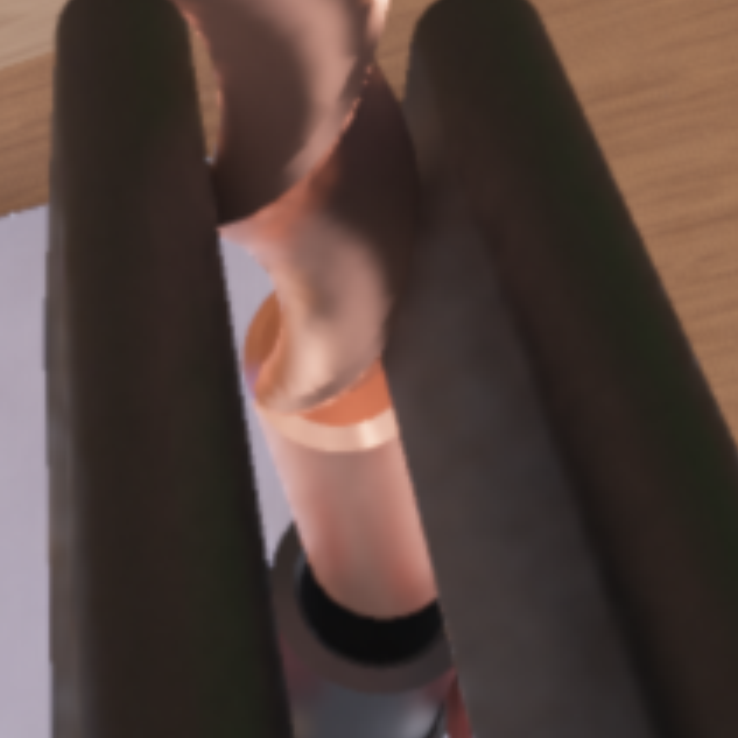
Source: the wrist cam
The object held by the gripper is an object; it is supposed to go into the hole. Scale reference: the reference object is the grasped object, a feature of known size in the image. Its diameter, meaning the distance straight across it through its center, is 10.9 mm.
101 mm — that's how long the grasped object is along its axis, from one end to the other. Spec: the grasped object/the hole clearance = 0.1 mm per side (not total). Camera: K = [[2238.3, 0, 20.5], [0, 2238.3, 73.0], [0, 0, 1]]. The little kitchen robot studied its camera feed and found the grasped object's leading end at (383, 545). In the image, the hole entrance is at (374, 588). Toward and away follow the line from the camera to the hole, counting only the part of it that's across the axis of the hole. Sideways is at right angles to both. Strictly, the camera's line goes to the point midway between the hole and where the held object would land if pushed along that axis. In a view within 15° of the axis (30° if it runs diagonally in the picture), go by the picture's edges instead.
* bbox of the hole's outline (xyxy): [301, 518, 448, 661]
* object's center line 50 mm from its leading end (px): (332, 324)
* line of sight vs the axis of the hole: 18 degrees
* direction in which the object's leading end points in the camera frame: [0.20, 0.42, 0.88]
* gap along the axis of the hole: 7.1 mm
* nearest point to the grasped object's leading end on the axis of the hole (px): (384, 559)
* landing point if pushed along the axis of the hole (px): (373, 575)
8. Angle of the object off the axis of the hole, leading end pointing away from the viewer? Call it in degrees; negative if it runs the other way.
+8
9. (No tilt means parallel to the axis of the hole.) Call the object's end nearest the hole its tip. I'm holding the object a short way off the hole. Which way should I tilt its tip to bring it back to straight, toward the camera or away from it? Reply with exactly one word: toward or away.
toward
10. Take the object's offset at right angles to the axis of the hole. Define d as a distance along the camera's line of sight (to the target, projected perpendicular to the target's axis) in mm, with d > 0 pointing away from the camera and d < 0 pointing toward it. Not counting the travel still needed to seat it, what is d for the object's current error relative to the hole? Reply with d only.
1.0
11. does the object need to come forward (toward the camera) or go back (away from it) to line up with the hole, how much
forward, 1.0 mm
